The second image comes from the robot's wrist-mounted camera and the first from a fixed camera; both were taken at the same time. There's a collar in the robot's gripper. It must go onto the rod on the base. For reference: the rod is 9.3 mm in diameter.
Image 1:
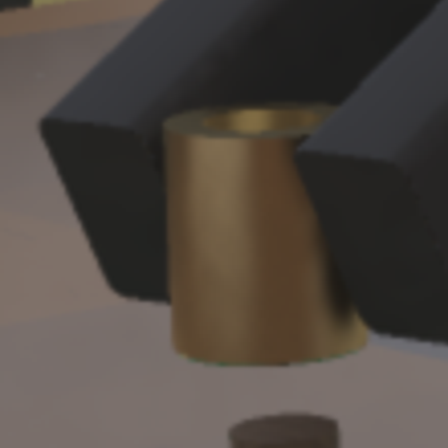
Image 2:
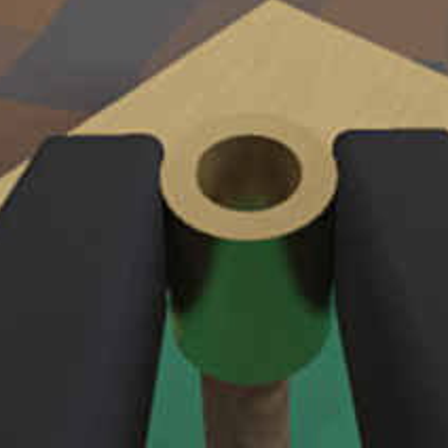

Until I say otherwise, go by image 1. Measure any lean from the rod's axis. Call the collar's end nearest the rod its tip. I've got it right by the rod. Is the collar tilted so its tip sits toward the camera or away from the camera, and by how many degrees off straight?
Tip toward the camera, 2°
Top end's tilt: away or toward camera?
away
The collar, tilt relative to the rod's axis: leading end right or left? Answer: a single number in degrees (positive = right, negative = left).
-1
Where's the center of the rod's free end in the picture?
(283, 428)
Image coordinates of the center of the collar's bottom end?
(270, 346)
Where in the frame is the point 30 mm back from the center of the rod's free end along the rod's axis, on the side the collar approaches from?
(263, 82)
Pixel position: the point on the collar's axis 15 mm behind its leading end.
(264, 171)
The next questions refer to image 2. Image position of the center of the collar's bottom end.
(251, 314)
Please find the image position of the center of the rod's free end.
(244, 364)
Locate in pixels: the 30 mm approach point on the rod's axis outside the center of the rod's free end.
(234, 136)
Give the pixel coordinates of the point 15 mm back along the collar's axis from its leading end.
(249, 206)
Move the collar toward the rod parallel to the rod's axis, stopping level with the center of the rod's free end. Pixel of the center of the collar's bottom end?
(252, 363)
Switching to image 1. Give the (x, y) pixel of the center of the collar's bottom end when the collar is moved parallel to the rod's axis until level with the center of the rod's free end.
(275, 427)
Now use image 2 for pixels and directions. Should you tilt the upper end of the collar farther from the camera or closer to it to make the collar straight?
farther
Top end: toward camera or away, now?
toward
